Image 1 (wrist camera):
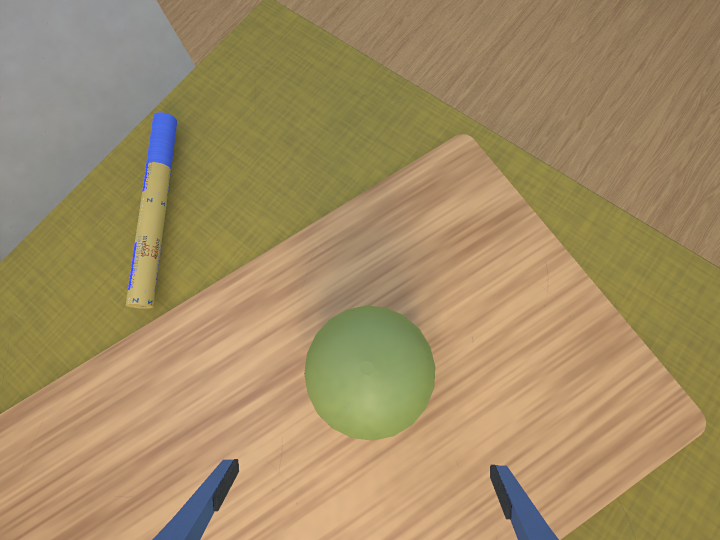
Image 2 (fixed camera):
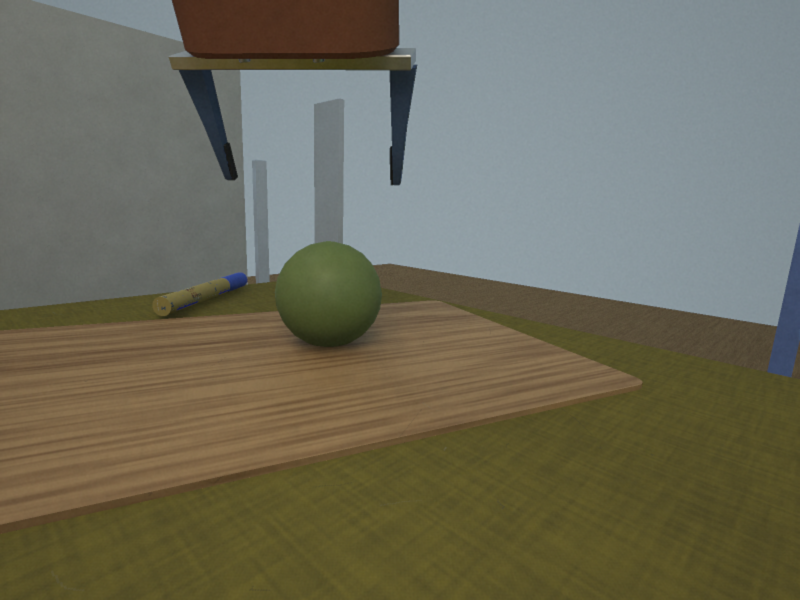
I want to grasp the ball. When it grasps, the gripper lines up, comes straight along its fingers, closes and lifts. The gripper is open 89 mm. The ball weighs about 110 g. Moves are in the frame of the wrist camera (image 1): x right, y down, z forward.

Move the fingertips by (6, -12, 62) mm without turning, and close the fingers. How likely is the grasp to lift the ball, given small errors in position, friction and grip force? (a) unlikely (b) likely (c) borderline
c
